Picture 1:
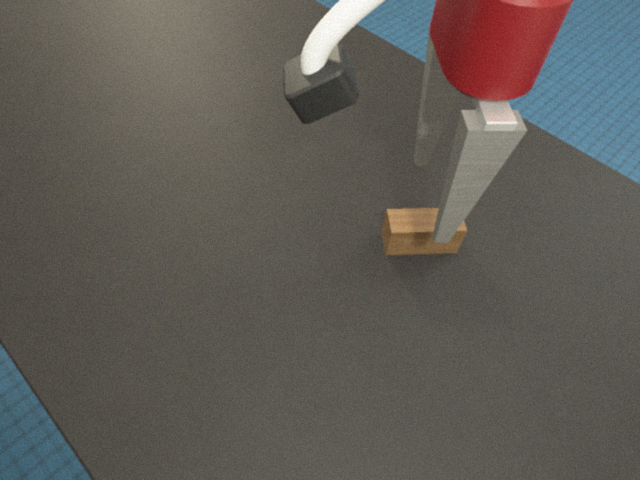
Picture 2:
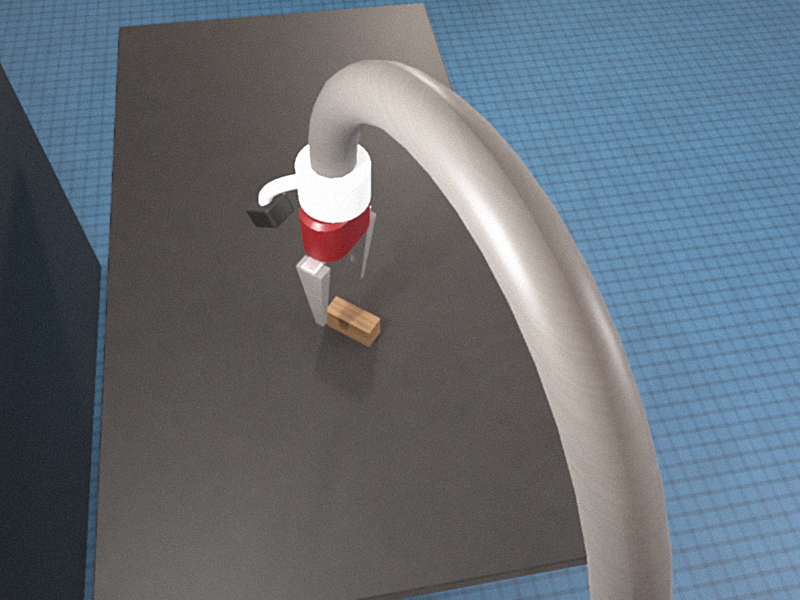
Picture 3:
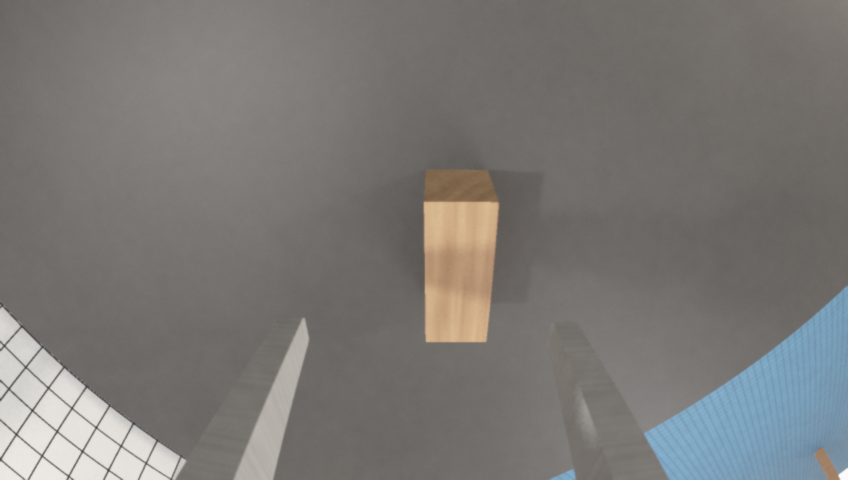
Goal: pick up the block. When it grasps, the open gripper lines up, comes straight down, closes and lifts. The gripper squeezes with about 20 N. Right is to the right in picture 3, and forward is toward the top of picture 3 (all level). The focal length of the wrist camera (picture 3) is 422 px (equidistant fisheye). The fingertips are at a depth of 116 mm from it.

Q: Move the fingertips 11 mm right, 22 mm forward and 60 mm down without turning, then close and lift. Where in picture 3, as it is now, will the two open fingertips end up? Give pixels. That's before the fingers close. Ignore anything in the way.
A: (367, 180) and (549, 184)

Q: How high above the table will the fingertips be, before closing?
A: 11 mm

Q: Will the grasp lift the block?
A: Yes
